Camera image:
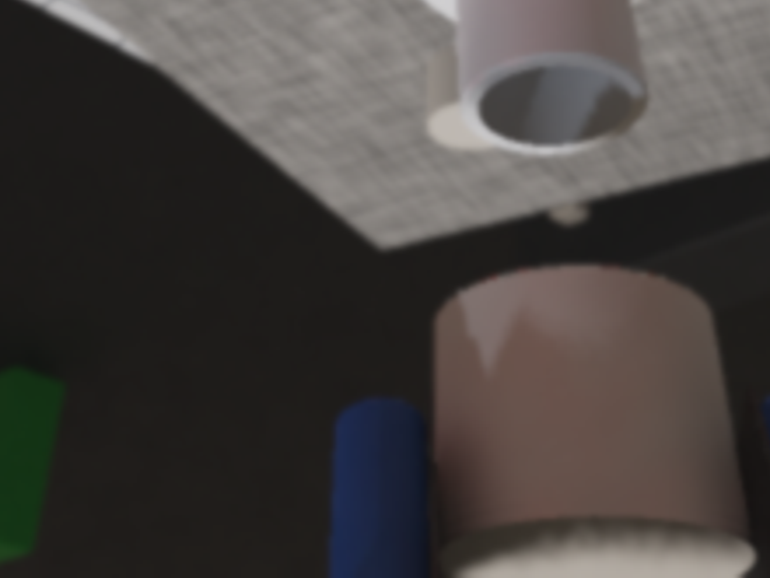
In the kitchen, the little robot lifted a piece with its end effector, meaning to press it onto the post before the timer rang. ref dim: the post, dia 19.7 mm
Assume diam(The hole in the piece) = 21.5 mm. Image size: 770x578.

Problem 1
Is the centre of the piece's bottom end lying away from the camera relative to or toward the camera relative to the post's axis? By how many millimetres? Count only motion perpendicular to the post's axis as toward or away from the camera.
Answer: 0.5 mm away

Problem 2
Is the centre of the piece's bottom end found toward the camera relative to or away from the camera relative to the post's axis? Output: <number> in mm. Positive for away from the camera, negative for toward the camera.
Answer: 0.5

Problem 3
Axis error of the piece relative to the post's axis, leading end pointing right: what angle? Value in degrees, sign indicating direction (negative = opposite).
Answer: 1

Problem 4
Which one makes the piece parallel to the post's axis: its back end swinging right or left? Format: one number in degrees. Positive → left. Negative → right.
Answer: -1
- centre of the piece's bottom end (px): (571, 324)
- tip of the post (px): (554, 108)
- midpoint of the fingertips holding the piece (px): (584, 463)
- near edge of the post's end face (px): (548, 56)
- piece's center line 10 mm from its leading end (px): (583, 449)
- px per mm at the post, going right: 9.6
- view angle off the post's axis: 60 degrees
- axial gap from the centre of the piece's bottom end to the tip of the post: 21.2 mm
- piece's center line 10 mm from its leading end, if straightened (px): (585, 449)
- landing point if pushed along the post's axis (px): (548, 111)
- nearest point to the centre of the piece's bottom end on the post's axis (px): (578, 321)
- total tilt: 1 degree
